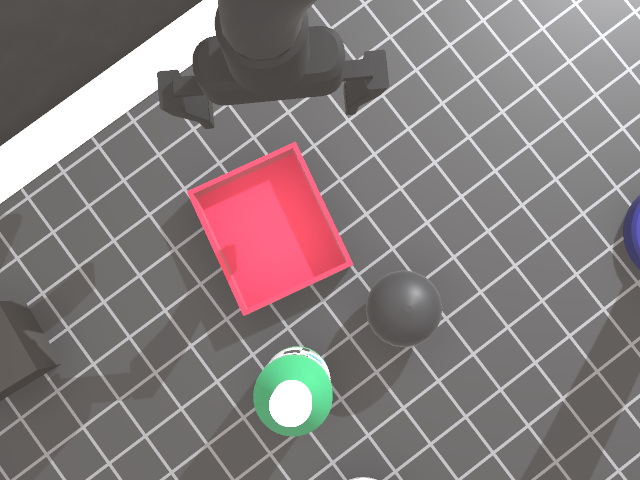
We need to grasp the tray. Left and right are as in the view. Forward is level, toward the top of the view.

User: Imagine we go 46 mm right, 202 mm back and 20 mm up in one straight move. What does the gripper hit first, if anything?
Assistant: The bottle
